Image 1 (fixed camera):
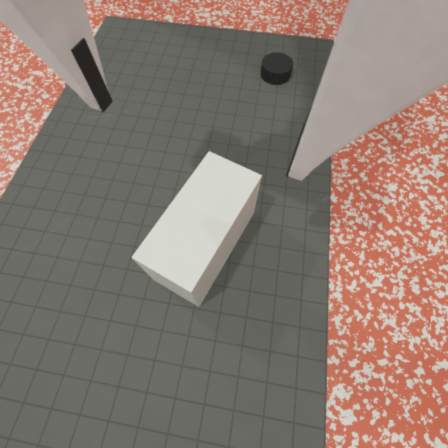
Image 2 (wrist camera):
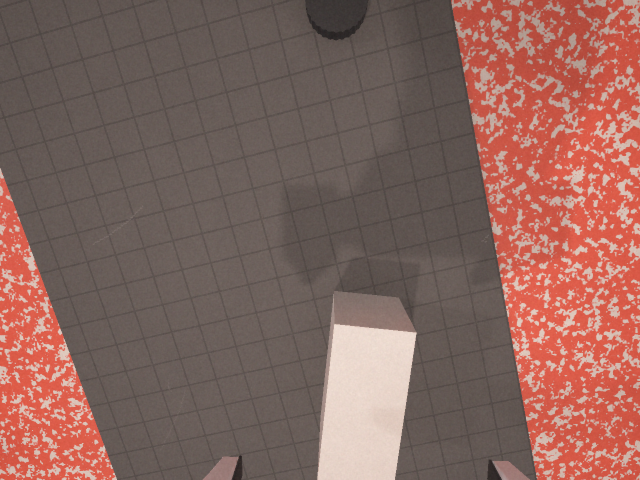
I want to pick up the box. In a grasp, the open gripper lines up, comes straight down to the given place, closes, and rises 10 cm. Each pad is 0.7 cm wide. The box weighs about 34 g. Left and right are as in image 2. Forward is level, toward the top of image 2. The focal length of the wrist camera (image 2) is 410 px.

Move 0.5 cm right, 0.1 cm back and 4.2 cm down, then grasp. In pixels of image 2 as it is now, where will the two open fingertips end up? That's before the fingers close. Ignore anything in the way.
(274, 397) and (461, 399)

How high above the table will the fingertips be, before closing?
5.5 cm

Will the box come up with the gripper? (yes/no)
no

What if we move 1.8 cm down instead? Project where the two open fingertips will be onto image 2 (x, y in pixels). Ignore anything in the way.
(252, 430) and (469, 433)

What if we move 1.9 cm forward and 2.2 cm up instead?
(222, 461) and (522, 465)

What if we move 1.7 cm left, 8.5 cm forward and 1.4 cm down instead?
(191, 206) and (436, 205)

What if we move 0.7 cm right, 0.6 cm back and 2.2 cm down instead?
(271, 438) and (482, 441)

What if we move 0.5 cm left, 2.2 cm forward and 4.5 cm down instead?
(251, 345) and (440, 346)
